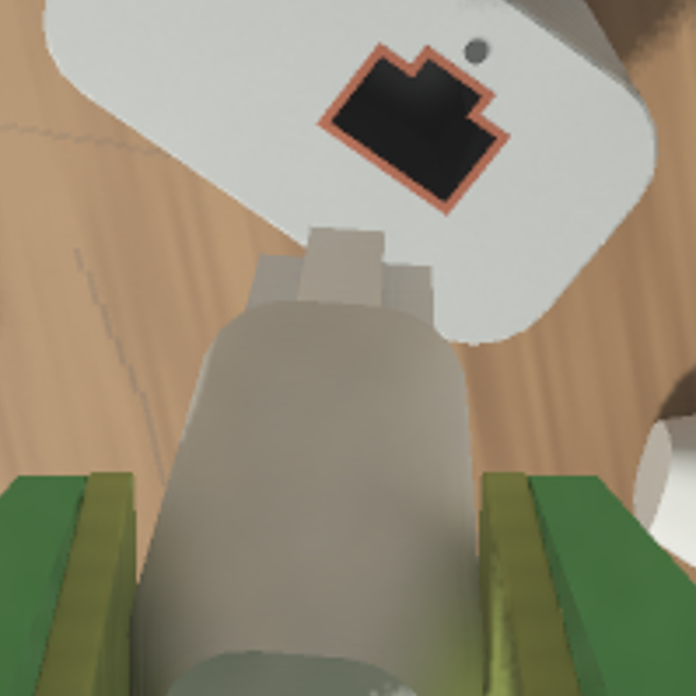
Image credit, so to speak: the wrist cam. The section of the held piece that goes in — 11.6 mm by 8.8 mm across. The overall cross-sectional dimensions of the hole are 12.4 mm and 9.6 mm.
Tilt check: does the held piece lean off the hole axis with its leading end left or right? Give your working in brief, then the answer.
Leading end at (343, 304)
30 mm back along its center line: (317, 546)
If it were straight, that would be at (347, 570)
The difference has a component of 28.2 px left
At about 20.1 px/mm, that's 28.2 / 20.1 = 1.4 mm
Its back end leans asin(1.4 / 30) = 3° that way, so its leading end points right
Answer: right

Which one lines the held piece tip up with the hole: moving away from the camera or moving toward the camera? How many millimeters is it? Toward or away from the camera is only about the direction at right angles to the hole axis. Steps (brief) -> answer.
Leading end at (343, 304), hole at (413, 130)
Gap along the axis ≈ 30.3 mm
Pushed straight in, it lands at (340, 149)
Its miss has a component of 13.9 px away from the camera
Scale that way ≈ 11.08 px/mm
Offset = 13.9 / 11.08 = 1.3 mm
Answer: 1.3 mm toward

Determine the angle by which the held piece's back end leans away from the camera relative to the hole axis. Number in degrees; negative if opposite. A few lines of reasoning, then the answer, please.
If it were straight, the held piece would be seen about 25° from end-on
It's seen about 23° from end-on
Its back end leans 25 - 23 = 2° toward the camera, so its leading end points away from the camera
Answer: -2

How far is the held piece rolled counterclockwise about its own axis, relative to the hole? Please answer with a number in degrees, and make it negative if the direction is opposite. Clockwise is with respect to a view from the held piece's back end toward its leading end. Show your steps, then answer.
Across its leading end, its midline runs from (257, 298) to (428, 311)
Matched to the hole, that would run from (274, 255) to (411, 354)
So it's rolled about 33° counterclockwise
Answer: 33

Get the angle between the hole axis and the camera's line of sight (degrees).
20

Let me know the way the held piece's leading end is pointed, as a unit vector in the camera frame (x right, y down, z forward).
[0.06, -0.18, 0.98]

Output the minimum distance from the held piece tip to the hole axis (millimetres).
6.5
